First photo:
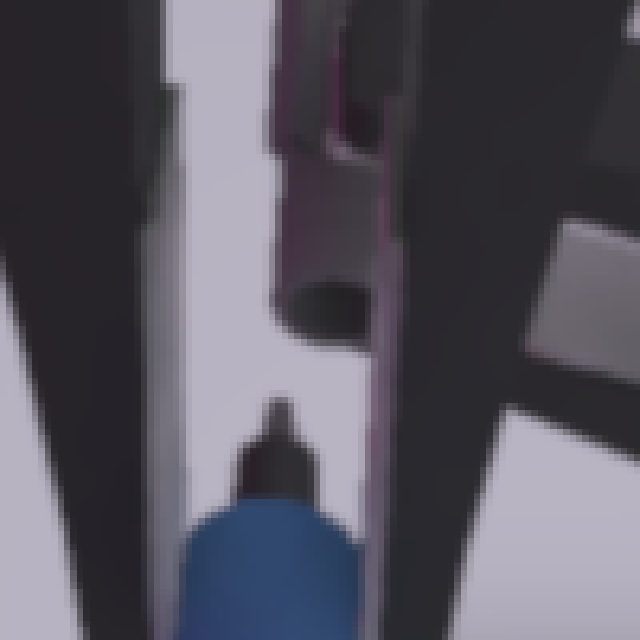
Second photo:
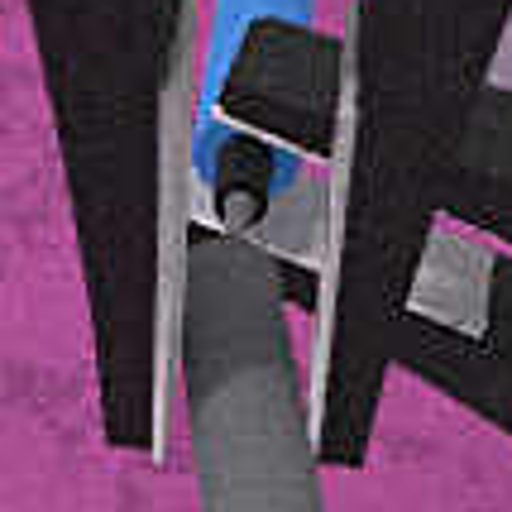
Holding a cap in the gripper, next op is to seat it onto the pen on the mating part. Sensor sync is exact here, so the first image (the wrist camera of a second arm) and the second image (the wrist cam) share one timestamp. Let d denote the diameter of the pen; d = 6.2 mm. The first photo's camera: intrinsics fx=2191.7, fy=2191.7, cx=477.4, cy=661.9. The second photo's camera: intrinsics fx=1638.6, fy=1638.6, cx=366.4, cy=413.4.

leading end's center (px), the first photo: (336, 311)
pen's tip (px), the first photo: (280, 405)
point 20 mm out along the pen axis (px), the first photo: (290, 221)
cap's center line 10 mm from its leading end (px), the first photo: (342, 205)
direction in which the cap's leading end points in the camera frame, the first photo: [-0.01, 0.87, -0.49]
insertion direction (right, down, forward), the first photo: [0.02, 0.76, -0.65]
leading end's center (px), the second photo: (225, 276)
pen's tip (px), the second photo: (235, 237)
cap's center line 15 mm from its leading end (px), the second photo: (243, 389)
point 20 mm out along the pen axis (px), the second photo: (218, 368)
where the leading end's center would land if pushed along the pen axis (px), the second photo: (234, 204)
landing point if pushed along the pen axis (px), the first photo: (333, 422)
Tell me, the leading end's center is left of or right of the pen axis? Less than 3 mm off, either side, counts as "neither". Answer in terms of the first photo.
right
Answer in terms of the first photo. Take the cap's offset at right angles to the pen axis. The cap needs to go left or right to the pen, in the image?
Left
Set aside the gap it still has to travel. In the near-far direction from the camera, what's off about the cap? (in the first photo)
It's too far from the camera.
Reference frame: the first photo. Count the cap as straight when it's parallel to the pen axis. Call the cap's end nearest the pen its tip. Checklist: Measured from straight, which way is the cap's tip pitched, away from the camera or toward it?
The tip is pitched 11° away from the camera.
